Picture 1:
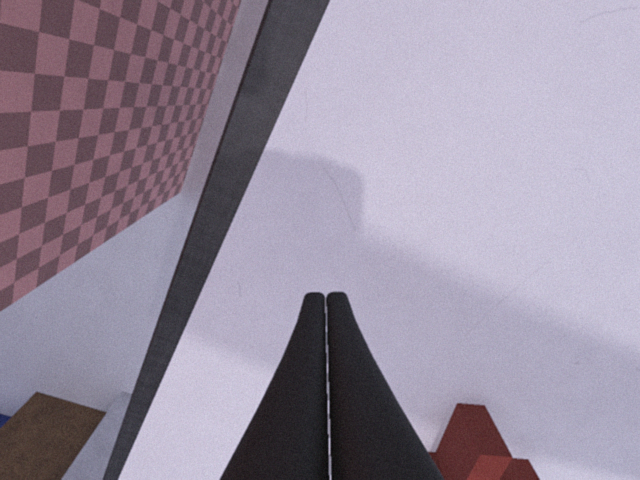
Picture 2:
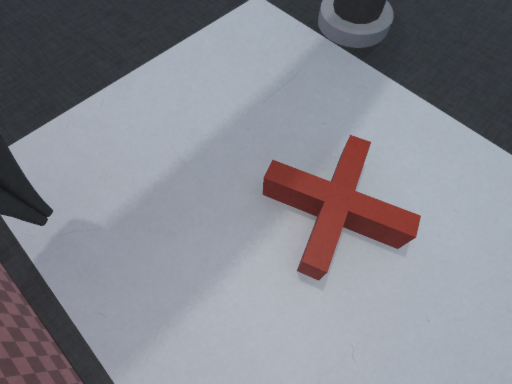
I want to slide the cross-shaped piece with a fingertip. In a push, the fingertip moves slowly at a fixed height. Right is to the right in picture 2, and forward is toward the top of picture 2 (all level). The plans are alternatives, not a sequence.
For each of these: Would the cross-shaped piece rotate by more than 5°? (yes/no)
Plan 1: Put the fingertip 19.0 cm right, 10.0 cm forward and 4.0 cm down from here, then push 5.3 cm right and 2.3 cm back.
yes
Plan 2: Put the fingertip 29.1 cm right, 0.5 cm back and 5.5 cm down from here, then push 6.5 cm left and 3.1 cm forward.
no
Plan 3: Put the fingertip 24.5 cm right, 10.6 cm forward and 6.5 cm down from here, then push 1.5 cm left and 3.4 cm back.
no
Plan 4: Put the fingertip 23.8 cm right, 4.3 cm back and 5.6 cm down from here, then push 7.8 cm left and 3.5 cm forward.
yes
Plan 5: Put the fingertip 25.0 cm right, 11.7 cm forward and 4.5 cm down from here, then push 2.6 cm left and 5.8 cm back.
no
